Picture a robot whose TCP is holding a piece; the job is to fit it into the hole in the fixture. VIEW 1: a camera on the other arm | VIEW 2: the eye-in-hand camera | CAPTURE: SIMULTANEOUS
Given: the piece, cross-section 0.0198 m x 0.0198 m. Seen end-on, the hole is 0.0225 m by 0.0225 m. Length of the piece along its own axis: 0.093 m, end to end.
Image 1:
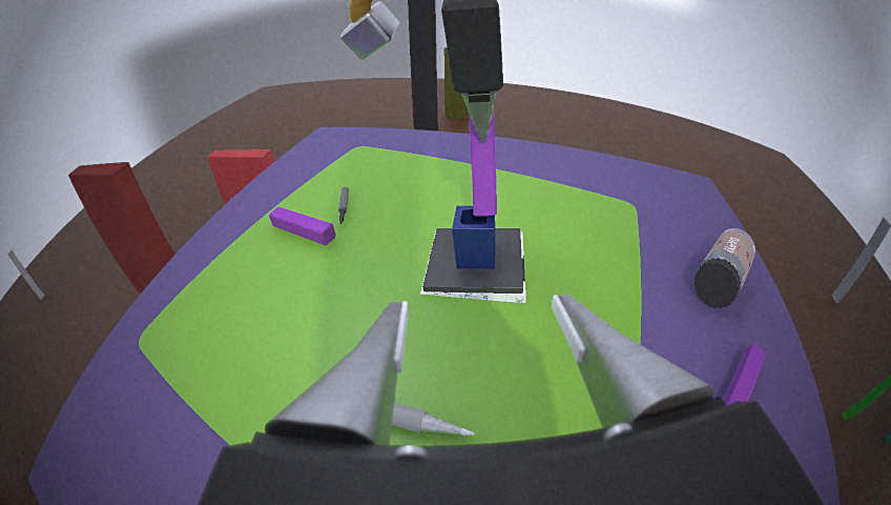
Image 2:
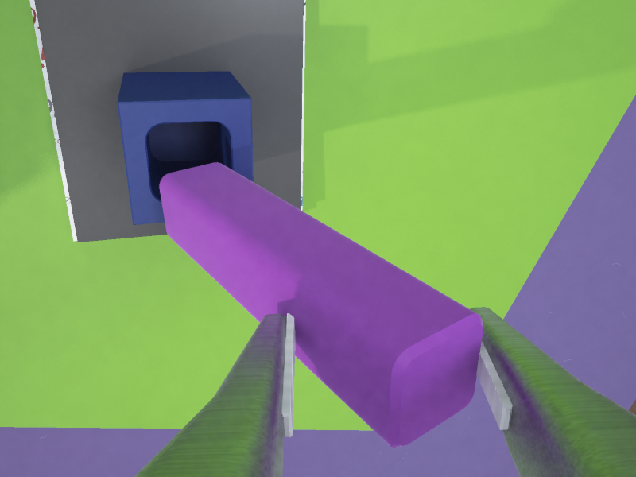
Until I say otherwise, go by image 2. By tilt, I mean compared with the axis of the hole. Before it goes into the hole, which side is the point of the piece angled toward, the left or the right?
It's angled toward the left.
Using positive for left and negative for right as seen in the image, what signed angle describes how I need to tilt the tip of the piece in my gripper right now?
-20°
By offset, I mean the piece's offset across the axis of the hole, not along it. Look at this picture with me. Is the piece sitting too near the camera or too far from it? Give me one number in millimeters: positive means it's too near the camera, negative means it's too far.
-9.6 mm
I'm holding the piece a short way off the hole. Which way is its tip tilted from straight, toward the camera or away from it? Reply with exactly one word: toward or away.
toward
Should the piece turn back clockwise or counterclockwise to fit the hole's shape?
clockwise
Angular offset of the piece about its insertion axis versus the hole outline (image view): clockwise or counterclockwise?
counterclockwise
